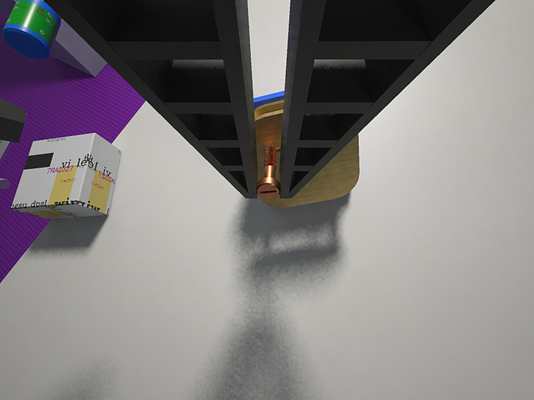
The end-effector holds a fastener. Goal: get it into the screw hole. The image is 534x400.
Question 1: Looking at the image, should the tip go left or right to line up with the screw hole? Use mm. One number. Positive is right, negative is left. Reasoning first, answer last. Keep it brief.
Tip at (271, 149), screw hole at (277, 145)
Gap along the axis ≈ 3.7 mm
Pushed straight in, it lands at (271, 146)
Its miss has a component of 6.0 px left
Scale that way ≈ 2.19 px/mm
Offset = 6.0 / 2.19 = 2.7 mm
So: +2.7

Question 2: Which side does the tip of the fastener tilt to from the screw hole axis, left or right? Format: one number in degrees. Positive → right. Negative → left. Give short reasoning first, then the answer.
Tip at (271, 149)
20 mm back along its center line: (268, 183)
If it were straight, that would be at (271, 172)
The difference has a component of 3.4 px left
At about 2.56 px/mm, that's 3.4 / 2.56 = 1.3 mm
Its back end leans asin(1.3 / 20) = 4° that way, so its tip points right
So: +4

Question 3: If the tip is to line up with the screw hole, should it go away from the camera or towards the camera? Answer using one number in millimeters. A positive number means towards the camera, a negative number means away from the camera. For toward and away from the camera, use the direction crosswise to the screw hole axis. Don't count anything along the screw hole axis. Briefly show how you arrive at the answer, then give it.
Tip at (271, 149), screw hole at (277, 145)
Gap along the axis ≈ 3.7 mm
Pushed straight in, it lands at (271, 146)
Its miss has a component of 0.1 px away from the camera
Scale that way ≈ 2.04 px/mm
Offset = 0.1 / 2.04 = 0.0 mm
So: 0.0

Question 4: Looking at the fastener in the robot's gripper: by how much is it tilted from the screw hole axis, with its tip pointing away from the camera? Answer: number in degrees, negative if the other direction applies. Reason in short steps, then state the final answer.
If it were straight, the fastener would be seen about 25° from end-on
It's seen about 41° from end-on
Its back end leans 41 - 25 = 16° away from the camera, so its tip points towards the camera
So: -16

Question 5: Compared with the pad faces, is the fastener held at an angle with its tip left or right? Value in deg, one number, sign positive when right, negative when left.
+3

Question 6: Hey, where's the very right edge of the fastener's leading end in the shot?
(276, 149)

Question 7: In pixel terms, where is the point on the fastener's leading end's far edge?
(271, 153)

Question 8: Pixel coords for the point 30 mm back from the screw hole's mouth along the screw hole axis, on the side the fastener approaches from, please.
(279, 180)

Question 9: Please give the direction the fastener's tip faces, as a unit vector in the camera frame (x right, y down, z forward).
[0.06, -0.79, 0.61]

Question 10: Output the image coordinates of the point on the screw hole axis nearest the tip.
(277, 149)
